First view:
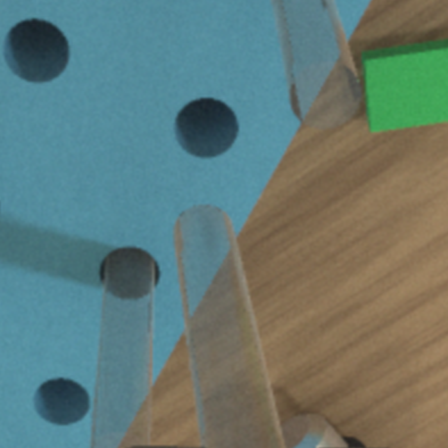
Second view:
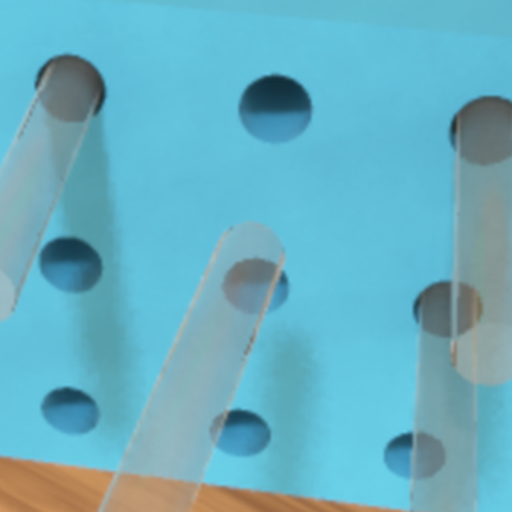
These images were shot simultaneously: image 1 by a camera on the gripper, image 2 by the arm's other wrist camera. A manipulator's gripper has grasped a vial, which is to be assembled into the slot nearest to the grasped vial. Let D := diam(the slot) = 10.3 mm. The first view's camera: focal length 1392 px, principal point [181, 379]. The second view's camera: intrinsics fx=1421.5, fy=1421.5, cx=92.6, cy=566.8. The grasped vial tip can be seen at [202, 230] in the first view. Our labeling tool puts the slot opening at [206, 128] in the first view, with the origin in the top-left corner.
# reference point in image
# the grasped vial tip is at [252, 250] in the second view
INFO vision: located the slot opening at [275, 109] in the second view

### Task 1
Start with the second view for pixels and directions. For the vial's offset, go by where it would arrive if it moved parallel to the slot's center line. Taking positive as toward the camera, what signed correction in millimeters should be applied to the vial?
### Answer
+1 mm
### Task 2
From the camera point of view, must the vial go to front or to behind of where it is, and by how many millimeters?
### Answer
To front, 1 mm
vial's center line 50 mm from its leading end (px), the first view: [234, 405]
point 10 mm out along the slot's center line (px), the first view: [207, 154]
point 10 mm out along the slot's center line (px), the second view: [268, 144]
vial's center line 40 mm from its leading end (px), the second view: [171, 448]
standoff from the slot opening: 35 mm
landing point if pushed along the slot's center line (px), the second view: [279, 116]
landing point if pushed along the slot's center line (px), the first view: [199, 129]
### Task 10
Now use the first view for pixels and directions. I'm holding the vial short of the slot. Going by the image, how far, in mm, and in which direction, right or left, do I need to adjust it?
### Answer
1 mm, right
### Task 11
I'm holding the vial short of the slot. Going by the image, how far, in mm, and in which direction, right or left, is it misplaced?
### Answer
1 mm, left
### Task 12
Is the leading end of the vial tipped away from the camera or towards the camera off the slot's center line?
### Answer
away
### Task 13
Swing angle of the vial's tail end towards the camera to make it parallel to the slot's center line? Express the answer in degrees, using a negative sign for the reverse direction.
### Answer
-5
